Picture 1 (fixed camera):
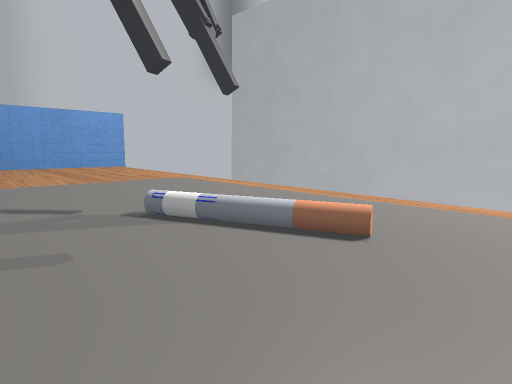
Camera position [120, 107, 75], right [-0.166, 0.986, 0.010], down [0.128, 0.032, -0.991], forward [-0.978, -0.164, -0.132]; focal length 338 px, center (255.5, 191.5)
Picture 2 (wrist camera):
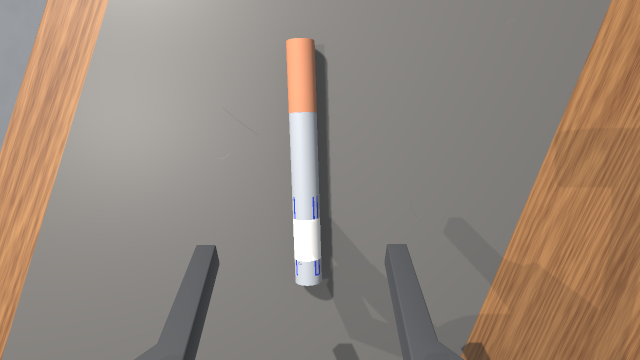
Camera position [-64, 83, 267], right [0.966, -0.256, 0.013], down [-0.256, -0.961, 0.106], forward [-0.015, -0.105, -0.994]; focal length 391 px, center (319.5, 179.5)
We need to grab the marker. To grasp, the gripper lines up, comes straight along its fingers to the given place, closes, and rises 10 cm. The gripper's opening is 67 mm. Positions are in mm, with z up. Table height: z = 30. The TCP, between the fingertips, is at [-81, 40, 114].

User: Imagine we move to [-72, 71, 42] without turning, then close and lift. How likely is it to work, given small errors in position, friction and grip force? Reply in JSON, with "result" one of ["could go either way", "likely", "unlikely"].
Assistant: {"result": "could go either way"}

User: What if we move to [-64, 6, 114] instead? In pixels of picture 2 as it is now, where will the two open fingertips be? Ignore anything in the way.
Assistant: [281, 321] and [445, 320]

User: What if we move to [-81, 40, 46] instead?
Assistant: [247, 219] and [364, 218]
